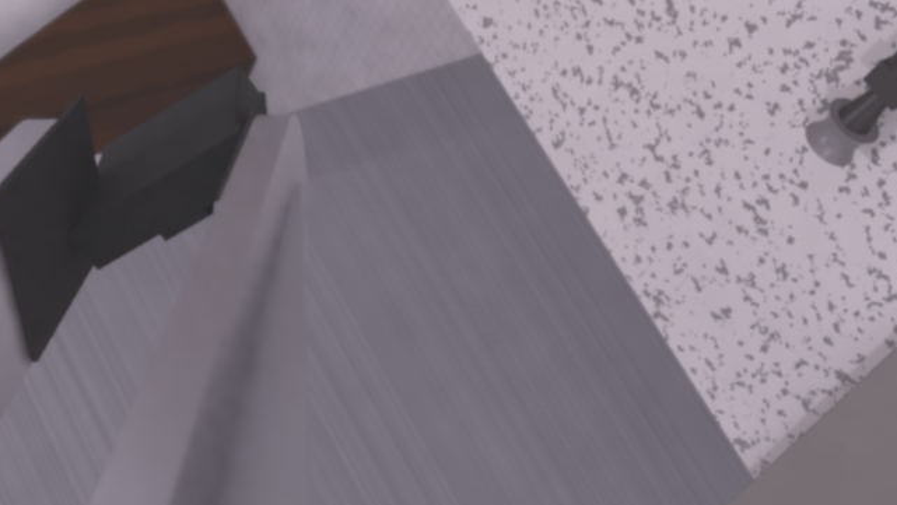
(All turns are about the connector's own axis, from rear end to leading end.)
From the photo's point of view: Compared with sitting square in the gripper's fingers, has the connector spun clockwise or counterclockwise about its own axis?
Counterclockwise
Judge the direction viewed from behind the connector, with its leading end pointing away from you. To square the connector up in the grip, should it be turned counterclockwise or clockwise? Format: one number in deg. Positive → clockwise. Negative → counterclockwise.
28
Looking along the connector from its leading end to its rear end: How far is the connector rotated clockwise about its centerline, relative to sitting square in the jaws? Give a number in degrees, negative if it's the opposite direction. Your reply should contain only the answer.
28
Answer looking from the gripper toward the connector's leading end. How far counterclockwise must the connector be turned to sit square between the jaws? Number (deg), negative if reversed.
-28
